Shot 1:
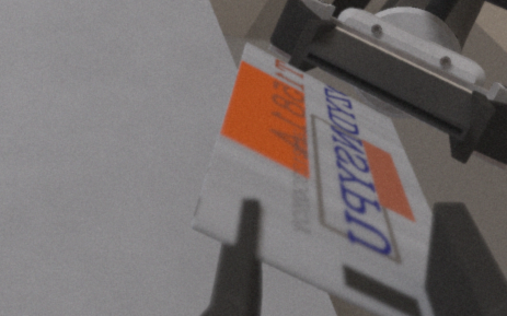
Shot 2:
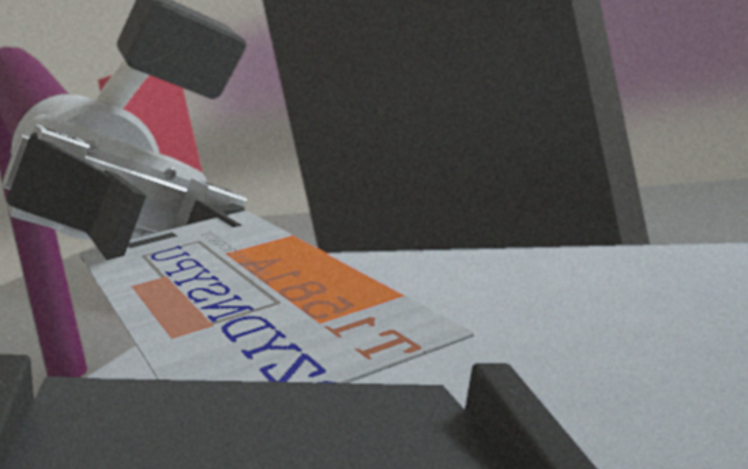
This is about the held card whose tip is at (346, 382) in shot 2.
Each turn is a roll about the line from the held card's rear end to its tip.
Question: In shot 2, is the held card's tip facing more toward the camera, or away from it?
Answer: toward
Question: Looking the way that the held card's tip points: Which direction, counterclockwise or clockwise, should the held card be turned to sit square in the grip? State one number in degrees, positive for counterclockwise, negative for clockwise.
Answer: 29
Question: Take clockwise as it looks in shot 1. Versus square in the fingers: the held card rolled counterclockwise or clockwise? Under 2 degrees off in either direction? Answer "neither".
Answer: clockwise
